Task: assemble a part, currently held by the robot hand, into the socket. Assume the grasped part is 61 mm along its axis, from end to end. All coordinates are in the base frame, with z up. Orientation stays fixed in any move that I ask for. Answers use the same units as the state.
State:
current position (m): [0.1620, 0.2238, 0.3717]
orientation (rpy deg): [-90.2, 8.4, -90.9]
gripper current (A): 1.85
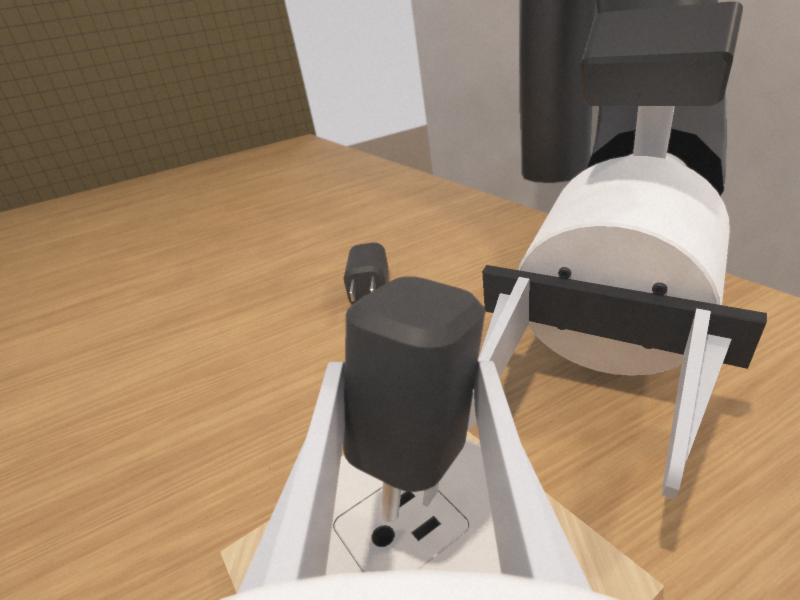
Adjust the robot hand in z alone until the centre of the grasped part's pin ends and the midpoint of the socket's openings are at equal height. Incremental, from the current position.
[0.0000, 0.0000, -0.0147]

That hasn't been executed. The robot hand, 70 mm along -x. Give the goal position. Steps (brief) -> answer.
Now at [0.1620, 0.2238, 0.3717]
Move by [-0.0700, 0.0000, 0.0000]
x: 0.1620 - 0.0700 = 0.0920
y: 0.2238 + 0.0000 = 0.2238
z: 0.3717 + 0.0000 = 0.3717
Answer: [0.0920, 0.2238, 0.3717]

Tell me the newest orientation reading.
[-90.2, 8.4, -90.9]
